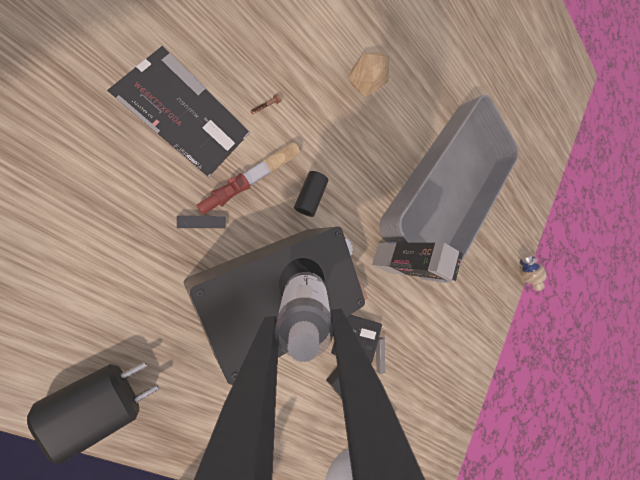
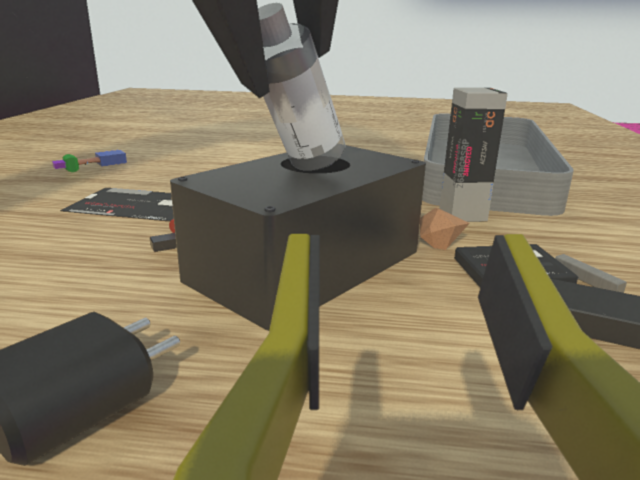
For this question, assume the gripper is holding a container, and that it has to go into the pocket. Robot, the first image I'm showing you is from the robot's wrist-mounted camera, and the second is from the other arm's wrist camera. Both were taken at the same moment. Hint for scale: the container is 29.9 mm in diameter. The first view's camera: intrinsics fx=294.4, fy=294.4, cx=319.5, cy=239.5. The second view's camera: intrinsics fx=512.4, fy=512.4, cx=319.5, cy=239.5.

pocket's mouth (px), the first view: [302, 283]
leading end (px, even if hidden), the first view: [305, 291]
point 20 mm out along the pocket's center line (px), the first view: [315, 286]
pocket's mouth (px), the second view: [315, 163]
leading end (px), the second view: [318, 154]
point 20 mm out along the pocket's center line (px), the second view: [316, 126]
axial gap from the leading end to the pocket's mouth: 6 mm
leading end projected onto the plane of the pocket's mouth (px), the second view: [318, 166]
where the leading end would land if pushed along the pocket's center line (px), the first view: [301, 289]
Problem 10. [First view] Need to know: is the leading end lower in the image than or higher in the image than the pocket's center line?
lower
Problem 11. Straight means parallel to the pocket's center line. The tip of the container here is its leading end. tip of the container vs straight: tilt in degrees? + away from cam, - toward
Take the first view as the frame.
+21.9°
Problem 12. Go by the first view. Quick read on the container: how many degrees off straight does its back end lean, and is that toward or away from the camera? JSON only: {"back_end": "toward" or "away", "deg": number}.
{"back_end": "toward", "deg": 21.9}
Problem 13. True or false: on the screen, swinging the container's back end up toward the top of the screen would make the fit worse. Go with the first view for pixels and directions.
False
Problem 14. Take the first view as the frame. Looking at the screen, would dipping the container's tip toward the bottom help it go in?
Yes
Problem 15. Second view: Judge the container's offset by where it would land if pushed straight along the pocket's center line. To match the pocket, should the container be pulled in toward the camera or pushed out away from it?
Pushed out
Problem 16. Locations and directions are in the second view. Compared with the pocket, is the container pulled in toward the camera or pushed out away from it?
Pulled in
